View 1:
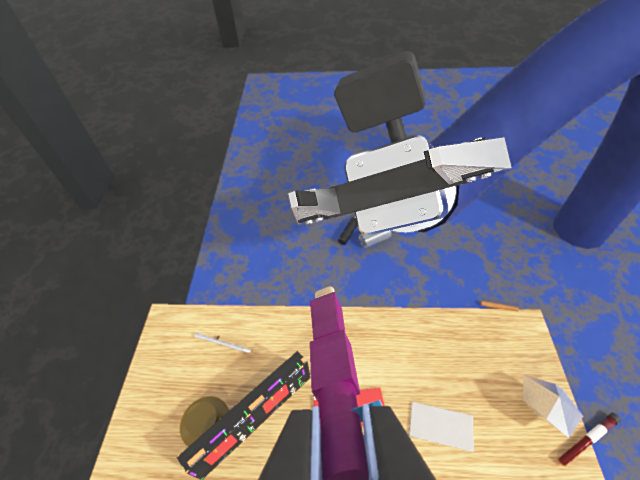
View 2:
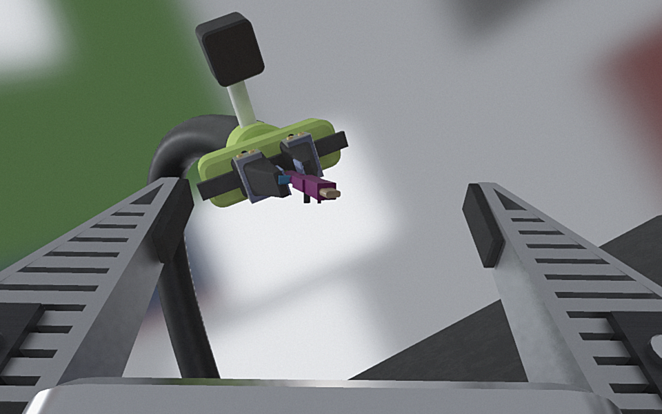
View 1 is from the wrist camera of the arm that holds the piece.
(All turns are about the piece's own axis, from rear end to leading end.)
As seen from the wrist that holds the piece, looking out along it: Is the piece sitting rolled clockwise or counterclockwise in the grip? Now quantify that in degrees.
19 deg counterclockwise
